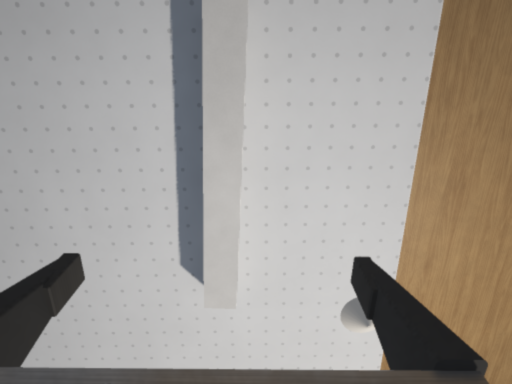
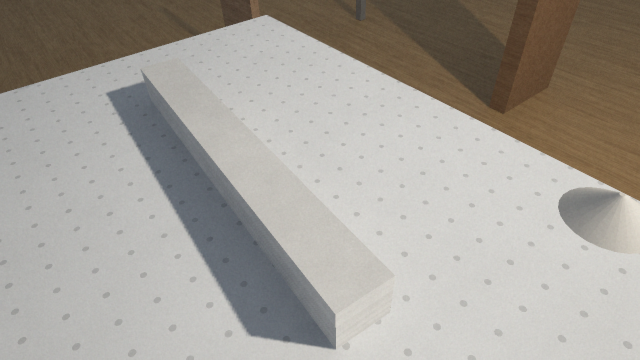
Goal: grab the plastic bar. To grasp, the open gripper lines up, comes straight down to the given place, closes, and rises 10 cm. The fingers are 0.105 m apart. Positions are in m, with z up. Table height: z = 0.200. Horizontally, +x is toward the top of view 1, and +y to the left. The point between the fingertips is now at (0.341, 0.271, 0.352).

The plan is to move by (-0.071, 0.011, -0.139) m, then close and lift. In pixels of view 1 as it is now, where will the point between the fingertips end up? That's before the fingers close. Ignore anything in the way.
(225, 245)

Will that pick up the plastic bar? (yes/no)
yes

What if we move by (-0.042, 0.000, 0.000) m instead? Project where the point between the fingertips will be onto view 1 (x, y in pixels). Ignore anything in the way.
(222, 348)

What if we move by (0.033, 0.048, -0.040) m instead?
(120, 158)

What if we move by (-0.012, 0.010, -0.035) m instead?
(206, 247)
